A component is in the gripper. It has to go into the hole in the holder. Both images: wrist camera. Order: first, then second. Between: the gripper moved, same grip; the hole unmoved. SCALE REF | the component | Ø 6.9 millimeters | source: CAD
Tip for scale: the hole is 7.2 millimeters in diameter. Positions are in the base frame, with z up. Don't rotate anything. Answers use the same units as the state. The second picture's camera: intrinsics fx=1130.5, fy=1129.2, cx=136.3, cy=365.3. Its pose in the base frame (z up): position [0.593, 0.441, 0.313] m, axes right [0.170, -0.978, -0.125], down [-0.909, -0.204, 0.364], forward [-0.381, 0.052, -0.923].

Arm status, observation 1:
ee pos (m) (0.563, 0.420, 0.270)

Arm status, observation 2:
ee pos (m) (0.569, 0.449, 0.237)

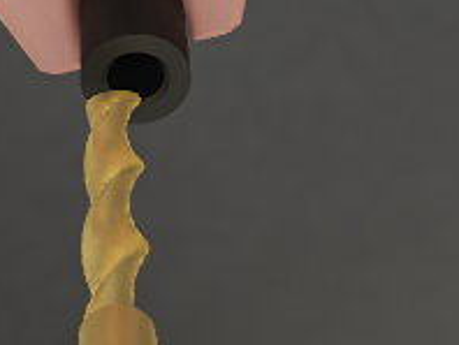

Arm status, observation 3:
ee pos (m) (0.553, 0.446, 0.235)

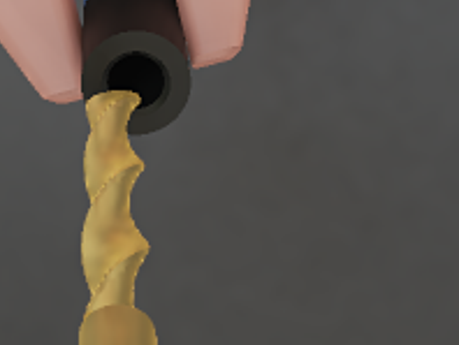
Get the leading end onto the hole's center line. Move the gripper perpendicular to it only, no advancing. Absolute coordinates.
(0.555, 0.443, 0.235)
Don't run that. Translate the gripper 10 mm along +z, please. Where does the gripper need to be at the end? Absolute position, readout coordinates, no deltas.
(0.553, 0.446, 0.245)
